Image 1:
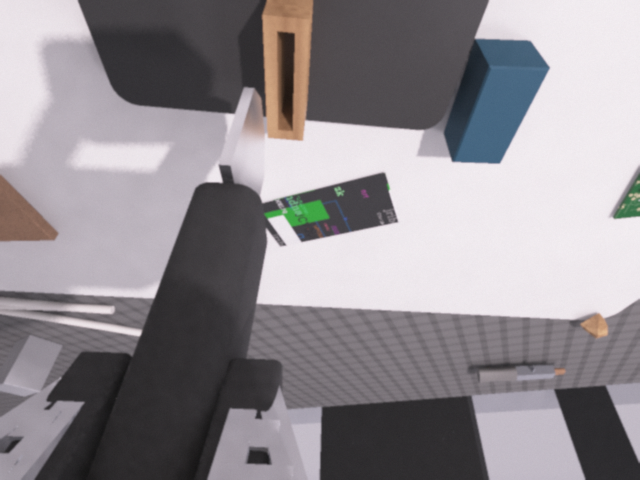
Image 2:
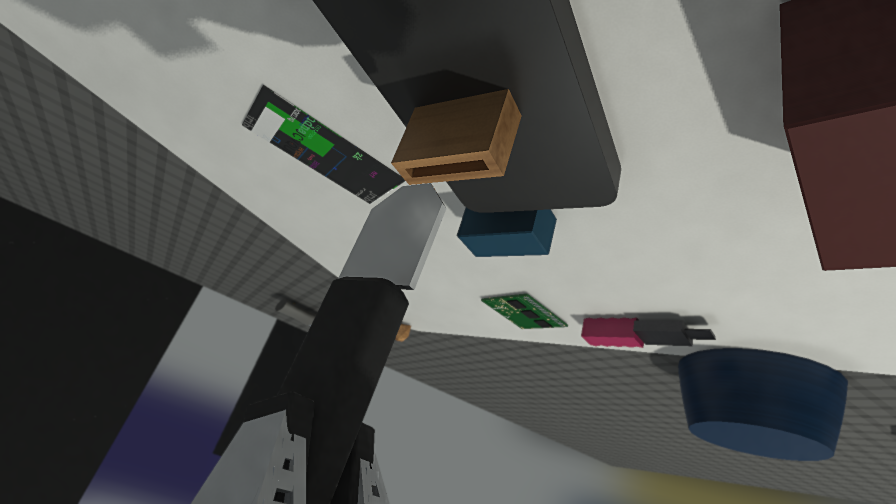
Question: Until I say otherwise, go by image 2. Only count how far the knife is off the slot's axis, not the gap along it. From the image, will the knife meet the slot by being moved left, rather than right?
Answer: No

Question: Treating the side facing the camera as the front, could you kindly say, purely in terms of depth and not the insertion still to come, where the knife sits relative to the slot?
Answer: In front of it

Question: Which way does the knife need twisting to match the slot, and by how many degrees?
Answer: Clockwise, 2.5°

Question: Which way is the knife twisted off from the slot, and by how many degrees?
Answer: Counterclockwise, 2.5°

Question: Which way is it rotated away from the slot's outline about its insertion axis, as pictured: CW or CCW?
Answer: CCW

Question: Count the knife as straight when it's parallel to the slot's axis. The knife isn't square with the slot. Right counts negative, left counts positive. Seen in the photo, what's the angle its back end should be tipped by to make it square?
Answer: -1.9°
